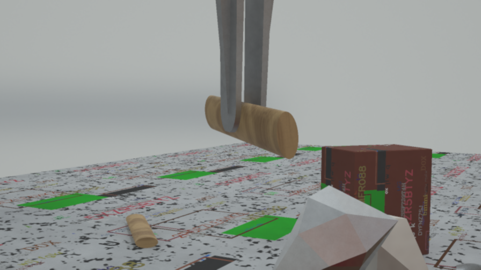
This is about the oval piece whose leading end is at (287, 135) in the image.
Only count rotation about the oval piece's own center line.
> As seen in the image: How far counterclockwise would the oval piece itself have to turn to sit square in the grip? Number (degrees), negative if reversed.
-9
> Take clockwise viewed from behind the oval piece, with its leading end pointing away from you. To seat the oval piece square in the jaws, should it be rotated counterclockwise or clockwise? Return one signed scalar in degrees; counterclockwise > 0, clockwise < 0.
9
